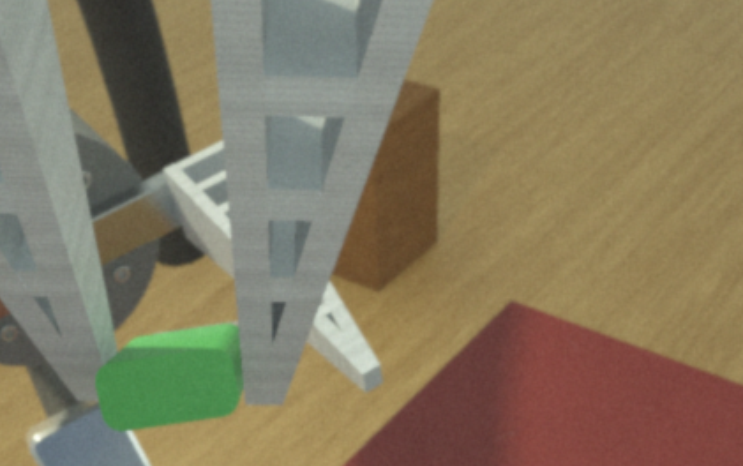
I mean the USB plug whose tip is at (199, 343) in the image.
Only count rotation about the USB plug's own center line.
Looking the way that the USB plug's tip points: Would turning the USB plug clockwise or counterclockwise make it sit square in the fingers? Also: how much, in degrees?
10 degrees clockwise

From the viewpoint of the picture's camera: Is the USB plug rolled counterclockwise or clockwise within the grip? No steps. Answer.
counterclockwise

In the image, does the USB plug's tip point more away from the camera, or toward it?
away

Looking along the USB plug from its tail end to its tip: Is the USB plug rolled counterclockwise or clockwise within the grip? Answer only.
counterclockwise

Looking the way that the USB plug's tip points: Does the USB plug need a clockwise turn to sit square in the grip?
yes
